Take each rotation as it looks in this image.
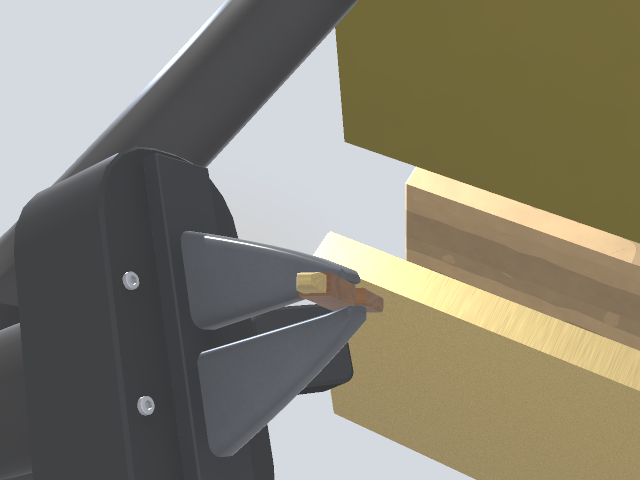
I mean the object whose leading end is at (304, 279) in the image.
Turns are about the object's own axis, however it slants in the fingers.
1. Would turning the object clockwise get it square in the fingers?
No
